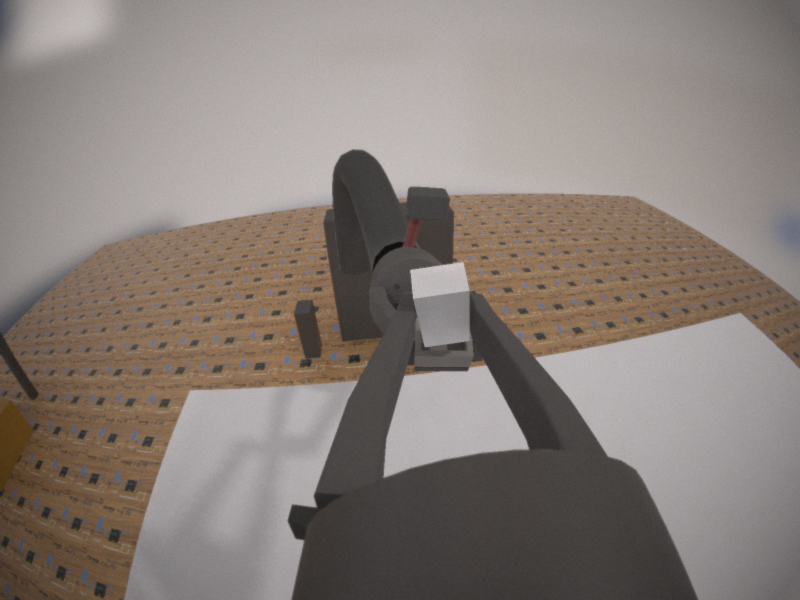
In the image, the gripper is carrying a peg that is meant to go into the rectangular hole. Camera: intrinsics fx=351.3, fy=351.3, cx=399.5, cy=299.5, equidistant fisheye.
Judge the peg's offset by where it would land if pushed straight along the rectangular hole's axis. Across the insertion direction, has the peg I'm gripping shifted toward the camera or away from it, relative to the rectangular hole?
It has shifted toward the camera.
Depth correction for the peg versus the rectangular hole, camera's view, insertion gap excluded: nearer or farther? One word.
farther
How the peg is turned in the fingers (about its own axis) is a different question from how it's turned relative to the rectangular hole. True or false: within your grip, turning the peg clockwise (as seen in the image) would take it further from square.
False
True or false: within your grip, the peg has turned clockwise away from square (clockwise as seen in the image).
False
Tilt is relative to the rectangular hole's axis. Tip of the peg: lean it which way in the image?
Left
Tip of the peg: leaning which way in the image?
Right
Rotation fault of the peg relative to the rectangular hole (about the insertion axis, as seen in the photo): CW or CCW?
CCW
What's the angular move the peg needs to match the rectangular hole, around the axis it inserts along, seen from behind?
6 degrees clockwise
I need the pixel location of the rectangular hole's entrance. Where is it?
(443, 336)
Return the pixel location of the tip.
(445, 331)
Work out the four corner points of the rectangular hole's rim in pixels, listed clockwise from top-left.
(422, 324), (464, 324), (465, 349), (422, 349)
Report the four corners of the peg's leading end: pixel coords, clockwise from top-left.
(422, 322), (464, 315), (469, 340), (424, 347)
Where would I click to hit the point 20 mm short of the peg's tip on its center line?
(443, 312)
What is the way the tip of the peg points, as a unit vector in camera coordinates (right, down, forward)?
[0.17, 0.56, 0.81]
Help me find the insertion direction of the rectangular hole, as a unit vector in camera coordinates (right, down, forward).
[0.03, 0.56, 0.83]
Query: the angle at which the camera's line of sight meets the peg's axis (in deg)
29 deg
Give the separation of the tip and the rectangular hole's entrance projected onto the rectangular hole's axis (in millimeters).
11 mm
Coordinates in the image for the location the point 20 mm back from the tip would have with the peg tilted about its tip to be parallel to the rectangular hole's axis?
(448, 312)
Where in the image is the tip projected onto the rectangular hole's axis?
(445, 328)
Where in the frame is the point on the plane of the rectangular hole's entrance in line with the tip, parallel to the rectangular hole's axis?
(443, 339)
